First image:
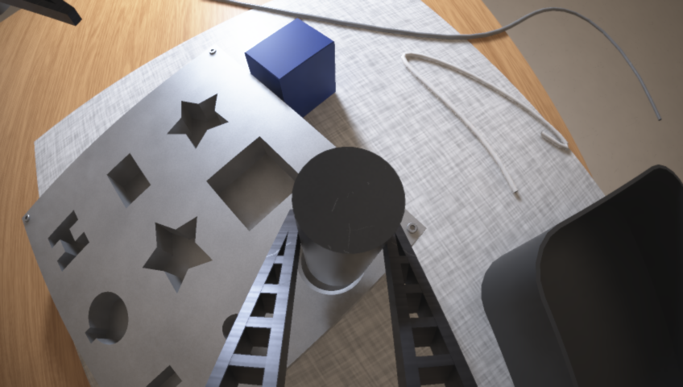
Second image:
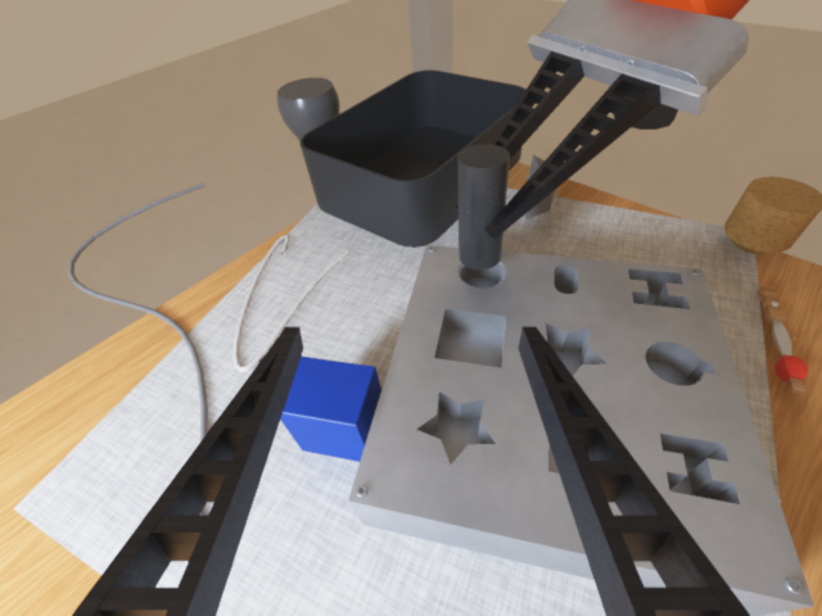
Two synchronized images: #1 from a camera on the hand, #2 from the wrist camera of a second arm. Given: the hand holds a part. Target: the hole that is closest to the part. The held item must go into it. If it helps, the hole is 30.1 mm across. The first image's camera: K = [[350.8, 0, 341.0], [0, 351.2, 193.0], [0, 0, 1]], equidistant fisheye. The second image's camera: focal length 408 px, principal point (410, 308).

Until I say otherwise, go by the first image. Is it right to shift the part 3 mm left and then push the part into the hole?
No. Swing the part's upper end 3 degrees left, pivoting on its leading end. Then make that move, and slide it straight in.
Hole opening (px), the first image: (331, 259)
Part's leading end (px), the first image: (337, 253)
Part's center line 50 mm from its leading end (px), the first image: (343, 222)
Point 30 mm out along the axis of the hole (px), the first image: (329, 245)
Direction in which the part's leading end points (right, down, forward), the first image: [-0.05, 0.36, 0.93]
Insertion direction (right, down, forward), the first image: [0.00, 0.38, 0.93]
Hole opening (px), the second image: (482, 270)
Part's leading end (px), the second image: (480, 256)
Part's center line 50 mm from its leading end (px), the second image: (482, 191)
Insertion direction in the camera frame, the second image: [0.08, 0.66, 0.75]
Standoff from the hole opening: 12 mm
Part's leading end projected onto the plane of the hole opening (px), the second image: (479, 268)
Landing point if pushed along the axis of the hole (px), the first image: (337, 259)
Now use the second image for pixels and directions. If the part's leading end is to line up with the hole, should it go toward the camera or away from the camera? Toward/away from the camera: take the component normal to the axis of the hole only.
Toward
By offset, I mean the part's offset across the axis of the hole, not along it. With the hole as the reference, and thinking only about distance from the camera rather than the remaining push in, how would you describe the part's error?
Further from the camera than the target
